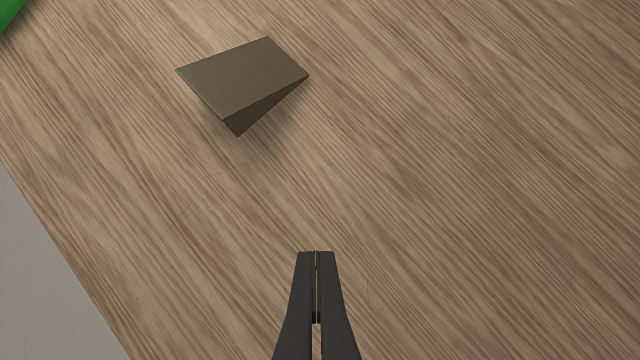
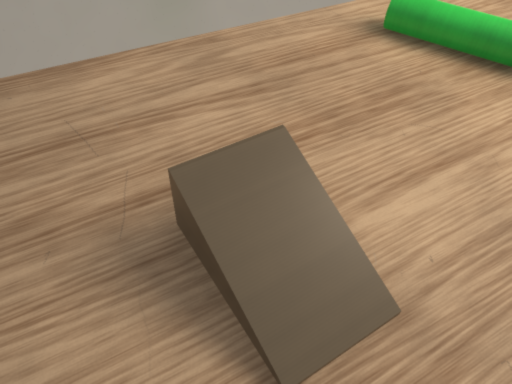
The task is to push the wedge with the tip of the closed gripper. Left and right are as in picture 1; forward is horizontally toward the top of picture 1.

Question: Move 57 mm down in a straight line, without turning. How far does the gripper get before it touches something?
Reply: All the way
